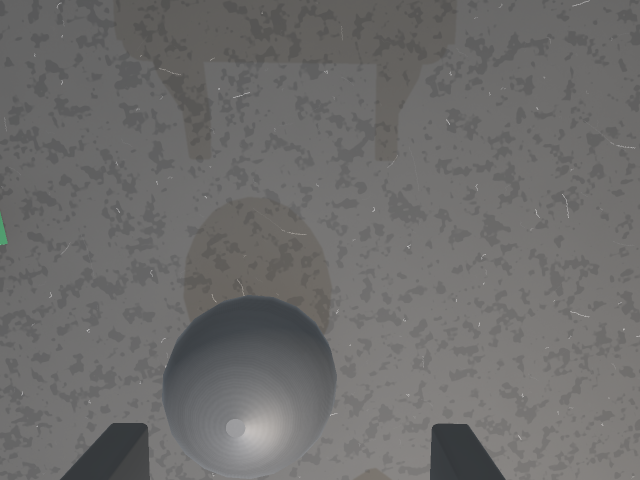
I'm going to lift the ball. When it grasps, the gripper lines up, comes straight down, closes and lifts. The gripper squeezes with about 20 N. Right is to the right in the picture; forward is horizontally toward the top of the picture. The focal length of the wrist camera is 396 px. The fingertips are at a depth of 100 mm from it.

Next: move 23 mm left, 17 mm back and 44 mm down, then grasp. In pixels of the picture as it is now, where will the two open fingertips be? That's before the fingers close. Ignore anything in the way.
(139, 425) and (332, 425)

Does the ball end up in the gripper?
No
